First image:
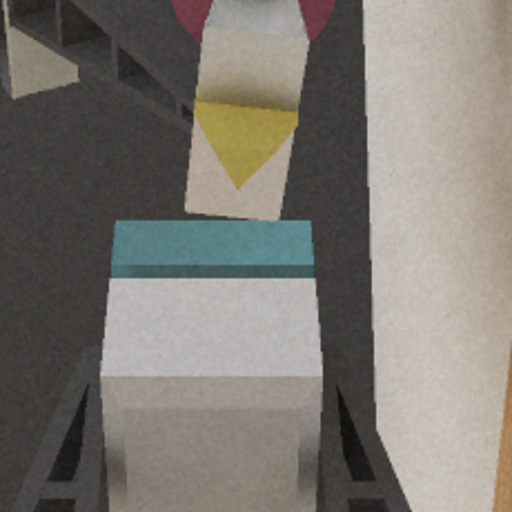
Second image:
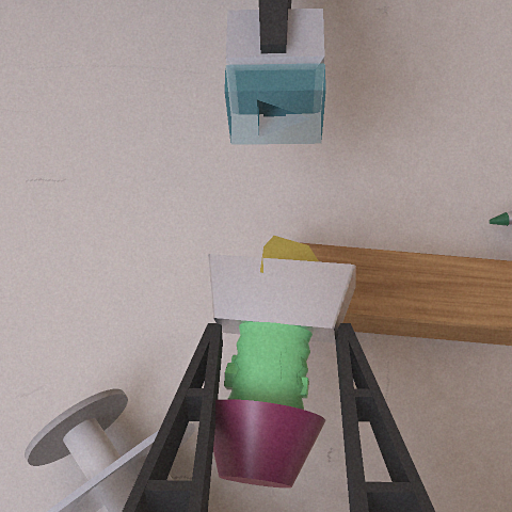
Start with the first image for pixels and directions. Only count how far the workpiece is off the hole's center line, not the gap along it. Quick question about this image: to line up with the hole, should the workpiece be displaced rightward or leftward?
It should be displaced leftward.
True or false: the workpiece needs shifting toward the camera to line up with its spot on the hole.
True
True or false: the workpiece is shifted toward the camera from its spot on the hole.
False
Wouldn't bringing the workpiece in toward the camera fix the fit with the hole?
Yes
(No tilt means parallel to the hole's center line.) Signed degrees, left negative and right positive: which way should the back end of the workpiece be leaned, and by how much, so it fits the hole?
-3°
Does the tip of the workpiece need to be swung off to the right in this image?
Yes.
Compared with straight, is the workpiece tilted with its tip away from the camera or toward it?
It's tilted with its tip away from the camera.
